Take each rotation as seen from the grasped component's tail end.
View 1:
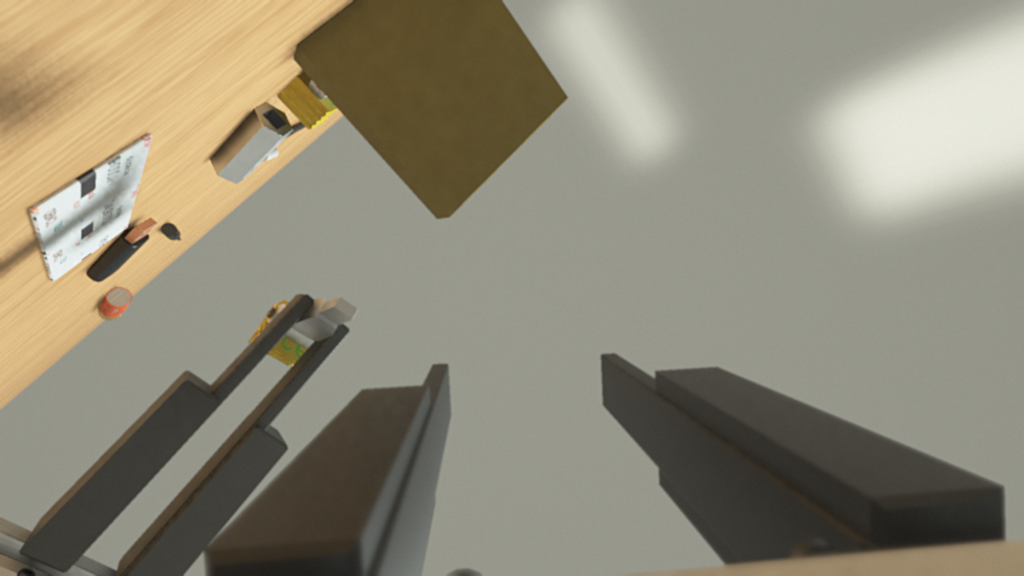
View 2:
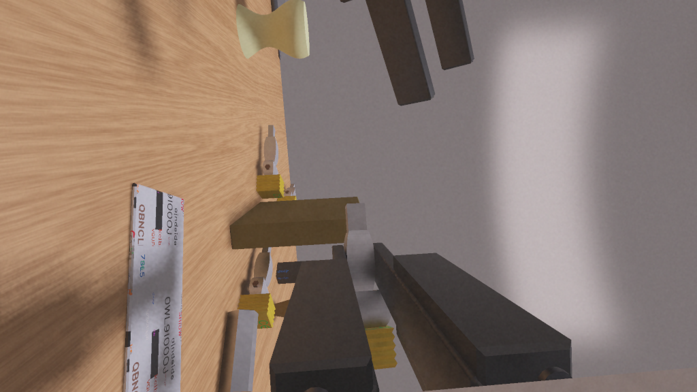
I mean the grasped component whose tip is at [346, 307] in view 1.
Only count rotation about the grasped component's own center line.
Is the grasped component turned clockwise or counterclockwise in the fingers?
clockwise
